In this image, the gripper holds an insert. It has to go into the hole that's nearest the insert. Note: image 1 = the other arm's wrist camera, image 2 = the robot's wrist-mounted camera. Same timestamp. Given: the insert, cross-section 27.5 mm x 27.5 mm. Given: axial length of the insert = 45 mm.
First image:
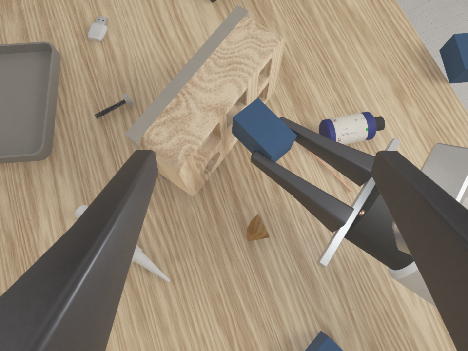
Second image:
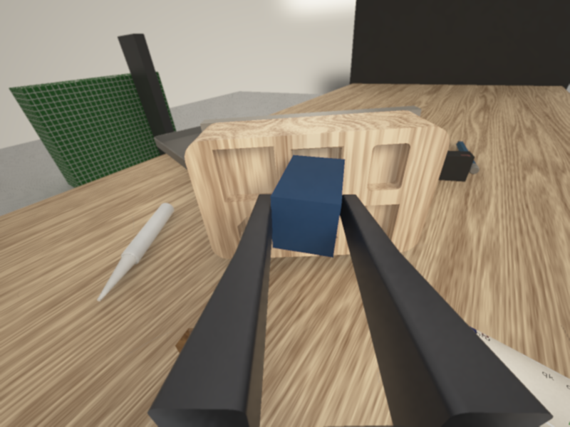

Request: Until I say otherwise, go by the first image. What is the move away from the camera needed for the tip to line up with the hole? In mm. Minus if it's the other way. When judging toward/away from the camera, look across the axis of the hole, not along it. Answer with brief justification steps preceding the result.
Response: The first image: tip at (244, 116), hole at (237, 109)
The second image: tip at (316, 180), hole at (316, 172)
Let g be the gap along the axis, d the offset away from the first image's camera, and s the offset downward in the first image
s ≈ 1.0 mm
In the first image it looks 7.9 mm out along the axis: 0.96 g + 0.27 d = 7.9
In the second image it looks 4.3 mm out along the axis: 0.43 g + 0.88 d + 0.17 s = 4.3
Solving: g = 8.0 mm, d = 0.8 mm
Final answer: -0.8
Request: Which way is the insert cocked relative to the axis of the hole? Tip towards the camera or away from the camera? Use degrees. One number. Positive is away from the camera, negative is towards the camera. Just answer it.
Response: 5
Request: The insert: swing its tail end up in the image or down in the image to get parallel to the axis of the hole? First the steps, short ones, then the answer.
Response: Tip at (244, 116)
30 mm back along its center line: (269, 140)
If it were straight, that would be at (274, 134)
The difference has a component of 7.4 px down in the image
At about 1.23 px/mm, that's 7.4 / 1.23 = 6.0 mm
Its tail end leans asin(6.0 / 30) = 12° that way, so its tip points up in the image
Final answer: Up
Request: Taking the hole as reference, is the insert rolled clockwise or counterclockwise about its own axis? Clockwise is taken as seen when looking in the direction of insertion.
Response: Clockwise
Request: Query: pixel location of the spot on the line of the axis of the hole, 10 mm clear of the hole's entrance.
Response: (246, 116)
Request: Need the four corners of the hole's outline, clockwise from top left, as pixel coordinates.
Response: (247, 88), (246, 105), (227, 129), (226, 114)
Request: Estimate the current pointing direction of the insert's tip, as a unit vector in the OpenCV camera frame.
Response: [-0.67, -0.71, 0.23]
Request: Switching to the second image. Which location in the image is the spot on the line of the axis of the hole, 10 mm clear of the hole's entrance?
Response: (318, 180)
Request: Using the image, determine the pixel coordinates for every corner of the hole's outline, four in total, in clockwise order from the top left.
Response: (291, 150), (342, 147), (339, 192), (293, 194)
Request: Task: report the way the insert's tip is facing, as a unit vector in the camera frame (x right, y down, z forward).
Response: [0.23, -0.56, 0.80]
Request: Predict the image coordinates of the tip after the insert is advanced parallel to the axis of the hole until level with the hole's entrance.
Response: (315, 174)
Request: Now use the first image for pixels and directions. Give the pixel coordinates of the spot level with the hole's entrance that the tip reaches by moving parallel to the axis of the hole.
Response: (236, 111)
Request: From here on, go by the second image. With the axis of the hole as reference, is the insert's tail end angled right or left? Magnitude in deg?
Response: 12° left
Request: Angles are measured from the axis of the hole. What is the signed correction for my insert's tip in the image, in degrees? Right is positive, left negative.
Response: -12°
